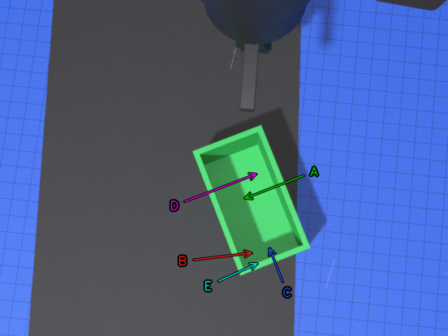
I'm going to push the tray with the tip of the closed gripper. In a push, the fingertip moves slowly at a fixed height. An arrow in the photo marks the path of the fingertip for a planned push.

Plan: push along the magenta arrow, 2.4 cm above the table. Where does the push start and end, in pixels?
From (184, 201) to (256, 174)

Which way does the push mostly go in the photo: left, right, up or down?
right

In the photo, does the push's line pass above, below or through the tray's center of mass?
Above it

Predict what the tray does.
It slides, and turns clockwise by about 40° (seen from above).
